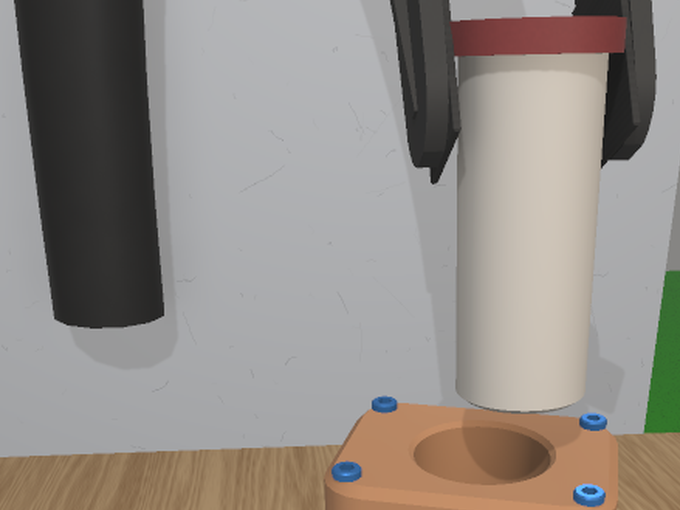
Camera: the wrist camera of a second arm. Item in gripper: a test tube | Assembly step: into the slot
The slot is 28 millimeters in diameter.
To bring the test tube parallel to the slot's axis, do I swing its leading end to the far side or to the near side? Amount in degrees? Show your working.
If it were straight, the test tube would be seen about 68° from end-on
It's seen about 71° from end-on
Its rear end leans 71 - 68 = 3° to the far side, so its leading end points to the near side
Answer: far side, 3 degrees
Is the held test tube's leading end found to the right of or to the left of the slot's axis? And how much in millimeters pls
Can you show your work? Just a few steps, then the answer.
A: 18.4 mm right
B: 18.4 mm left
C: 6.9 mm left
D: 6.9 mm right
Leading end at [519, 393], slot at [482, 450]
Gap along the axis ≈ 12.5 mm
Pushed straight in, it lands at [515, 451]
Its miss has a component of 33.8 px right
Scale that way ≈ 4.92 px/mm
Offset = 33.8 / 4.92 = 6.9 mm
Answer: D
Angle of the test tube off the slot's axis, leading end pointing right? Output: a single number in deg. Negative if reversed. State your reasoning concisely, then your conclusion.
Leading end at [519, 393]
50 mm back along its center line: [530, 121]
If it were straight, that would be at [538, 123]
The difference has a component of 8.1 px left
At about 5.82 px/mm, that's 8.1 / 5.82 = 1.4 mm
Its rear end leans asin(1.4 / 50) = 2° that way, so its leading end points right
Answer: 2
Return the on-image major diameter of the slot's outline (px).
137 px
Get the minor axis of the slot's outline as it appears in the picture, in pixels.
60 px
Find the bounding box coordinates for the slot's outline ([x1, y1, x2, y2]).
[413, 422, 550, 482]
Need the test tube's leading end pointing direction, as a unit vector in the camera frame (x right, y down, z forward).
[0.02, 0.91, 0.42]
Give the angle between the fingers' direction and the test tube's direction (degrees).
28 degrees
